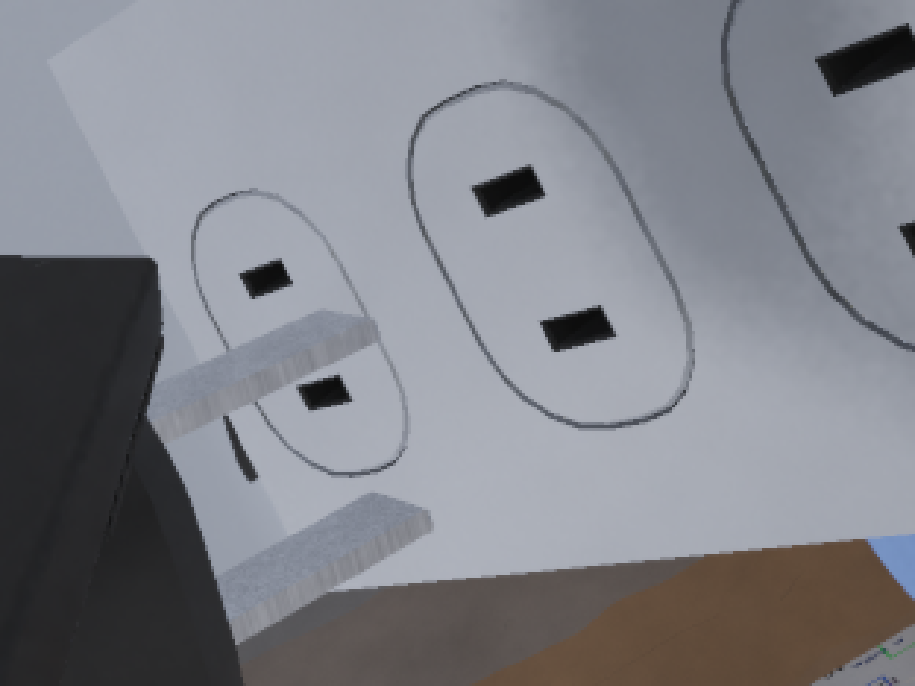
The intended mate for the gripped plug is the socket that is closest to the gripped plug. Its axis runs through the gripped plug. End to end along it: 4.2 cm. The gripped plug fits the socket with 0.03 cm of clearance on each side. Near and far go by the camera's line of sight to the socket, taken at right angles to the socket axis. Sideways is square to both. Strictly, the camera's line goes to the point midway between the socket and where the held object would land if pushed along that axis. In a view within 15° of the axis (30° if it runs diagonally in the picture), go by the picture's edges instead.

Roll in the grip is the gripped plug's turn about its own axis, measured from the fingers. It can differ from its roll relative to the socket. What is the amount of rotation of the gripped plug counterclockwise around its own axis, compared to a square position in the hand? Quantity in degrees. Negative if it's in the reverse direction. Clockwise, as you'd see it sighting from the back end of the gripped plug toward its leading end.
24

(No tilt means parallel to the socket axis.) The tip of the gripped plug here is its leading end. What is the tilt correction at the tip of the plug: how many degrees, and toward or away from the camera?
7° away from the camera

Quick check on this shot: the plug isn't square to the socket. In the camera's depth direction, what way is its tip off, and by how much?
Toward the camera, 7°

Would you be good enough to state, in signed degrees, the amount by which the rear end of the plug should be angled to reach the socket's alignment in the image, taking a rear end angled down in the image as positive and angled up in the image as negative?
+8°

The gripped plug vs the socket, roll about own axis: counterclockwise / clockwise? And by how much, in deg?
12° clockwise

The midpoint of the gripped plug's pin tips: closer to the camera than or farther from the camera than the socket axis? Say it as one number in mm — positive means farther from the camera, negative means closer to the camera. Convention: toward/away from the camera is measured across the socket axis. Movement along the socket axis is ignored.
-12.5
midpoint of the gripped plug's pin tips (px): (380, 415)
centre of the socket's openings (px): (542, 260)
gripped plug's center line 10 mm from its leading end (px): (246, 485)
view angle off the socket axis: 48°
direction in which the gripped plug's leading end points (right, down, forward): [0.76, -0.28, 0.58]
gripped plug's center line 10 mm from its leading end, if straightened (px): (265, 500)
